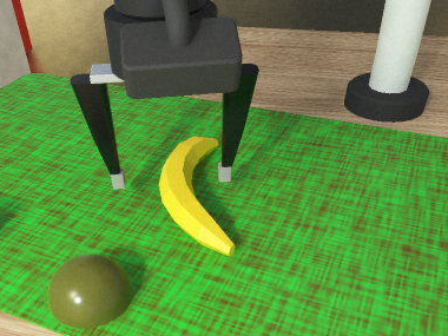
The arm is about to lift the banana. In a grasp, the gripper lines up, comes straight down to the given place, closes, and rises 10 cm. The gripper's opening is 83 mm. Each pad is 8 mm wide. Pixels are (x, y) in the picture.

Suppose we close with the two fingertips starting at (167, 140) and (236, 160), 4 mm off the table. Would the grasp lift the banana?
Yes.
